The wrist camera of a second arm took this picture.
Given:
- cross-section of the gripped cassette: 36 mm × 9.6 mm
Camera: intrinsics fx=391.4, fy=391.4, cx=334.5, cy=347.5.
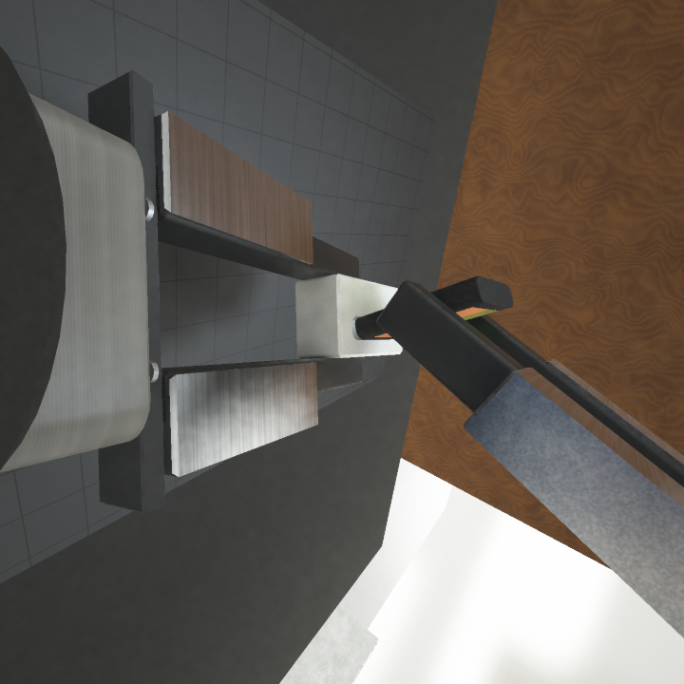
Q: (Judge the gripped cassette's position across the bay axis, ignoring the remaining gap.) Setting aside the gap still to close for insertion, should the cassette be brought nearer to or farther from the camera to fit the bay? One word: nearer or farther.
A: farther
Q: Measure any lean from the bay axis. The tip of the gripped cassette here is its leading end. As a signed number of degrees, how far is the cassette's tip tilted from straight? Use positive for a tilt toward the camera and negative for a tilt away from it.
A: -5°
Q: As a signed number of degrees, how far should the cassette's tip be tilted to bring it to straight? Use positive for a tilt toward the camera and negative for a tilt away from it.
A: +5°
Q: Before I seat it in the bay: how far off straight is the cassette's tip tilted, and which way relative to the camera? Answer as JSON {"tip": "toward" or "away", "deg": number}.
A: {"tip": "away", "deg": 5}
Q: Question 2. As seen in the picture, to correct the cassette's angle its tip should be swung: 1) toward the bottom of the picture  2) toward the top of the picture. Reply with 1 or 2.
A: 2
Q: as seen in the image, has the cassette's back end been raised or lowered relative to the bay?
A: it's been raised.
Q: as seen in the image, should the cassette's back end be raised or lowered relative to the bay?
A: it should be lowered.
